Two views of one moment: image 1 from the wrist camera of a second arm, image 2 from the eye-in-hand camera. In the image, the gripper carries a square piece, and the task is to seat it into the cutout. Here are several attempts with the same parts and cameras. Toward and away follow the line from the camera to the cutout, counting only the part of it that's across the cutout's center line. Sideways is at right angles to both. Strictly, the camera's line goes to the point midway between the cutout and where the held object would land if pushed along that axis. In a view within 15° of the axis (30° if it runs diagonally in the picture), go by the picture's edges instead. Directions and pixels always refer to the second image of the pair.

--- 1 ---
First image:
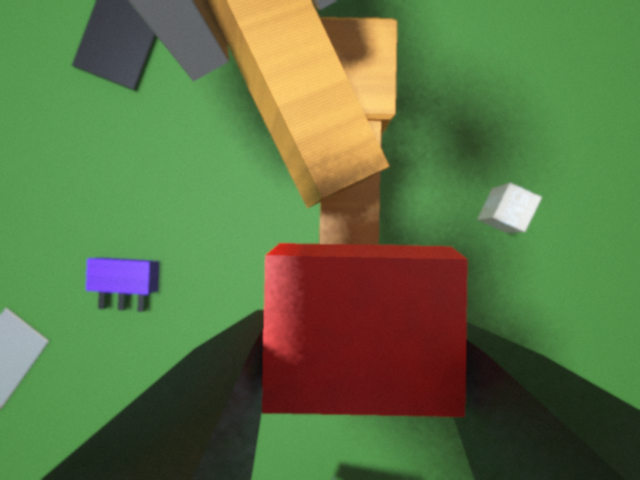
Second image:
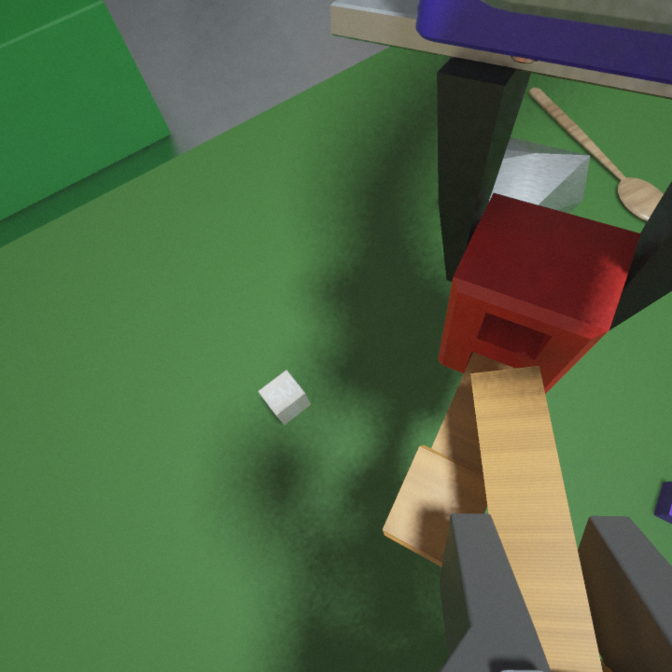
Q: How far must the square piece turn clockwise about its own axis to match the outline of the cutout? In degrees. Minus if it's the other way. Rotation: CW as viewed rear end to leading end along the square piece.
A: 13.0
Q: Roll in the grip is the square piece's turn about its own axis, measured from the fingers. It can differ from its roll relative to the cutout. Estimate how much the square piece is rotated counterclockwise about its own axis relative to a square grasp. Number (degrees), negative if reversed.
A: 20.7
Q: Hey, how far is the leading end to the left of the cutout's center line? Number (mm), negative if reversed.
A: -2.5
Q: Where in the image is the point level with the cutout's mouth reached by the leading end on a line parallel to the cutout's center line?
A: (521, 341)

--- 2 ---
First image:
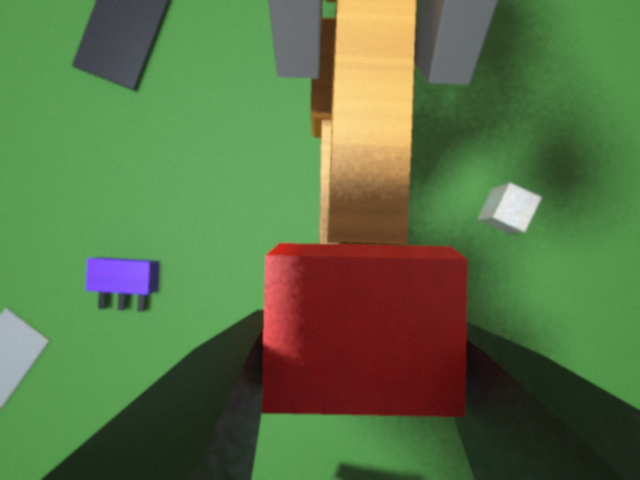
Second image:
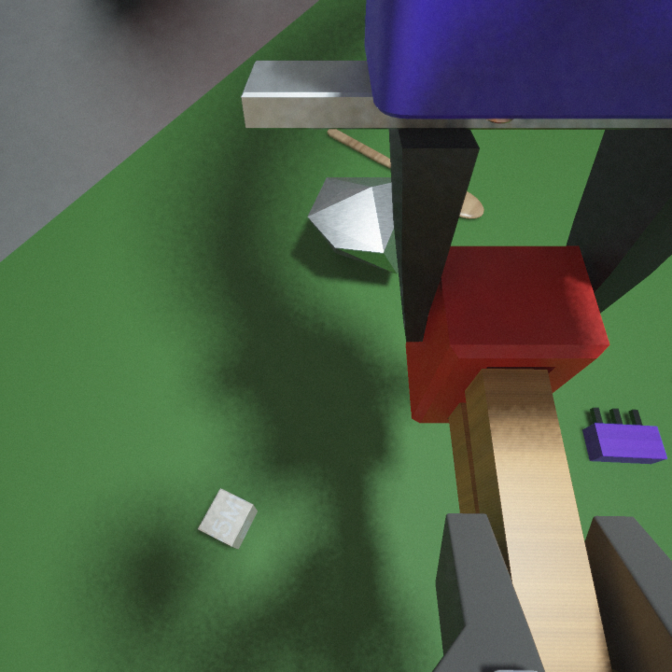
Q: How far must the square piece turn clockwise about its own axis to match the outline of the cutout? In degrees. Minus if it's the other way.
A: -0.2
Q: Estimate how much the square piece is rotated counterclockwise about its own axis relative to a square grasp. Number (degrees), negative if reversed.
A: 0.0
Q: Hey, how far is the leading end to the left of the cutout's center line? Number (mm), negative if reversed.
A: 1.5
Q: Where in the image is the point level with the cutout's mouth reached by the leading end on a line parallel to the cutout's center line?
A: (503, 379)

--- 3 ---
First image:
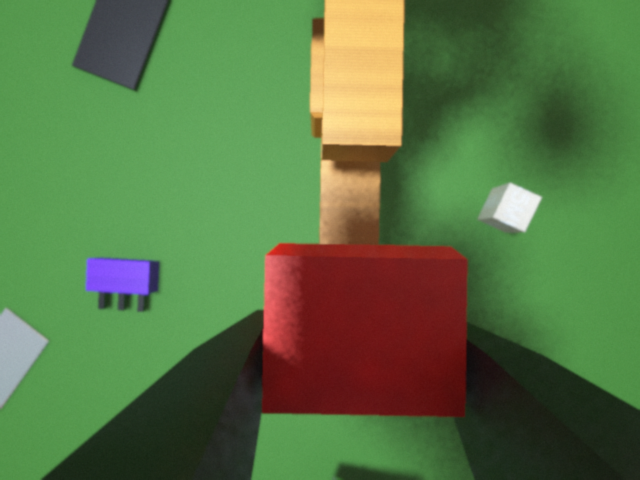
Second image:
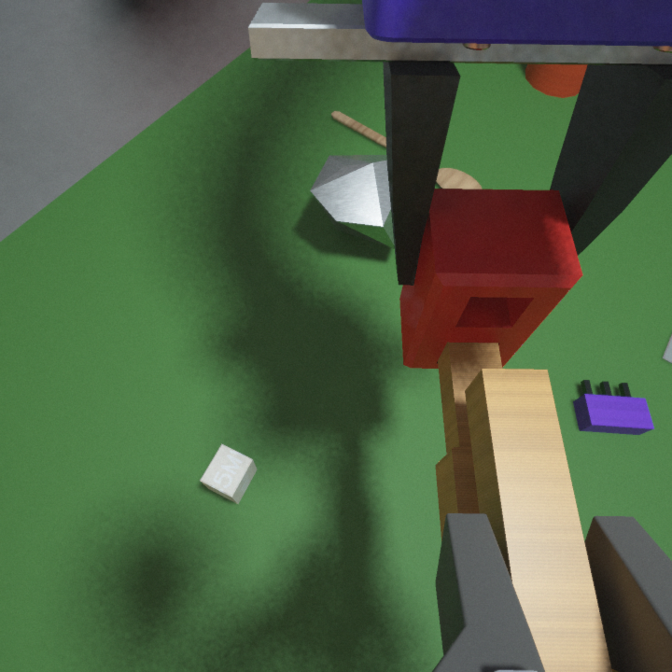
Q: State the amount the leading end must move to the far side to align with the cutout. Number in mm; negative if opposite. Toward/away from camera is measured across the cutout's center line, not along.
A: 0.0
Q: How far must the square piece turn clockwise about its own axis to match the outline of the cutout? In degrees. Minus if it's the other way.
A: 0.0
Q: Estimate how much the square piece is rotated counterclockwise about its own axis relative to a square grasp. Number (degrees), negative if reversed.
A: 0.0
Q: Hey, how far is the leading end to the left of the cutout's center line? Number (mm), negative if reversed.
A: 0.0
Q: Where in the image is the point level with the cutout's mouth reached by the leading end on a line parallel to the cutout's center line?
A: (492, 313)

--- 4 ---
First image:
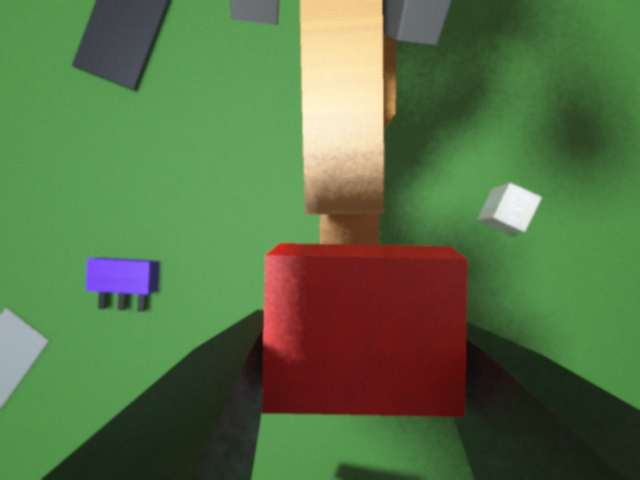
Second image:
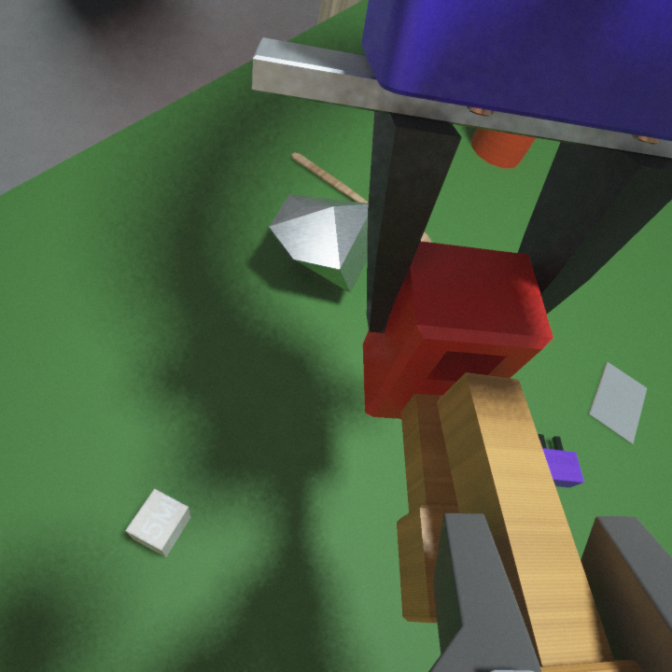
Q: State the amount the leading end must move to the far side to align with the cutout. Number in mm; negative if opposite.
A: -0.9
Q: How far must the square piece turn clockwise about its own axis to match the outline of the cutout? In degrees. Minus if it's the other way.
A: -7.6
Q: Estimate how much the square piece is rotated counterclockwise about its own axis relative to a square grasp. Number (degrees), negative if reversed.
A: -16.6
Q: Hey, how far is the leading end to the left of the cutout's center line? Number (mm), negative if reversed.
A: -2.0
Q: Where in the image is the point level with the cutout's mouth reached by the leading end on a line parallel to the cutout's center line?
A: (472, 368)
